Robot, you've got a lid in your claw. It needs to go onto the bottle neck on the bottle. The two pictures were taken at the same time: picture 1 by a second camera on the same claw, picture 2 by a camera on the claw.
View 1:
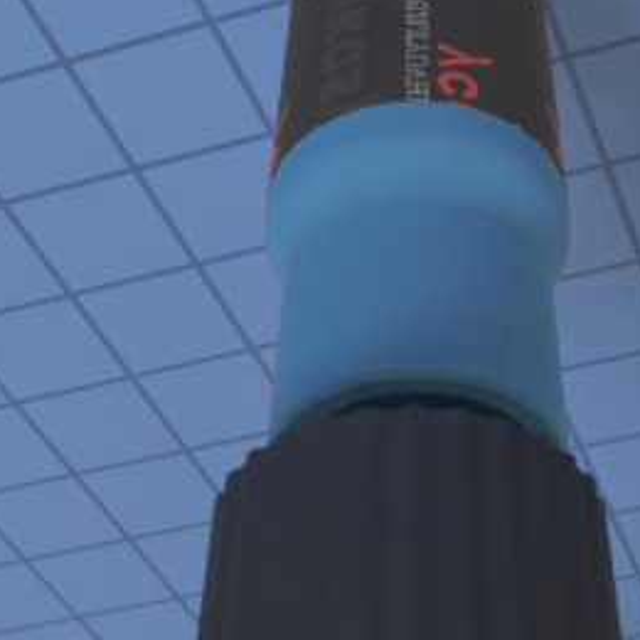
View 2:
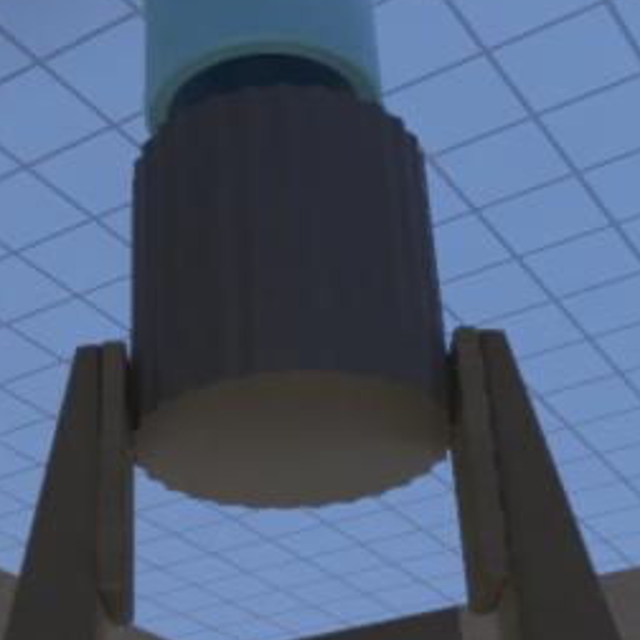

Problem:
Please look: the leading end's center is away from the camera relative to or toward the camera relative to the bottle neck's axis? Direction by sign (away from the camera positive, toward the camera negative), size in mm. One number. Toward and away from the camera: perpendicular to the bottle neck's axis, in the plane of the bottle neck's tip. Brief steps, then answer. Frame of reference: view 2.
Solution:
View 2: leading end at (277, 179), bottle neck at (263, 119)
View 1: leading end at (409, 526), bottle neck at (418, 469)
Let g be the gap along the axis, d the offset away from view 2's camera, and s the offset to the right in view 2
s ≈ 1.1 mm
In view 2 it looks 6.0 mm out along the axis: 0.78 g + 0.63 d = 6.0
In view 1 it looks 3.9 mm out along the axis: 0.84 g - 0.53 d - 0.1 s = 3.9
Solving: g = 6.1 mm, d = 2.0 mm
Answer: 2.0
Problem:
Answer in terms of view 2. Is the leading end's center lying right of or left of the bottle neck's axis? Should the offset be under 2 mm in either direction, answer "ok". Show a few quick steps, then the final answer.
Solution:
Leading end at (277, 179), bottle neck at (263, 119)
Gap along the axis ≈ 6.1 mm
Pushed straight on, it lands at (274, 131)
Its miss has a component of 10.4 px right
Scale that way ≈ 9.81 px/mm
Offset = 10.4 / 9.81 = 1.1 mm
Answer: ok
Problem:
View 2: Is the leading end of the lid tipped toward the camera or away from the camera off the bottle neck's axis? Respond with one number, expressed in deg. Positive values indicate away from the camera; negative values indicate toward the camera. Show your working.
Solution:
Leading end at (277, 179)
20 mm back along its center line: (286, 351)
If it were straight, that would be at (287, 351)
The difference has a component of 0.2 px away from the camera
At about 5.2 px/mm, that's 0.2 / 5.2 = 0.0 mm
Its rear end leans asin(0.0 / 20) = 0° that way
Answer: 0
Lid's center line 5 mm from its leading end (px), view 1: (409, 592)
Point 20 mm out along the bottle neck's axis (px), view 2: (272, 285)
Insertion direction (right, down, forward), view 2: [-0.01, -0.87, 0.49]
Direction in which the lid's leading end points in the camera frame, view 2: [-0.01, -0.87, 0.48]
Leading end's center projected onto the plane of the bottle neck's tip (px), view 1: (409, 452)
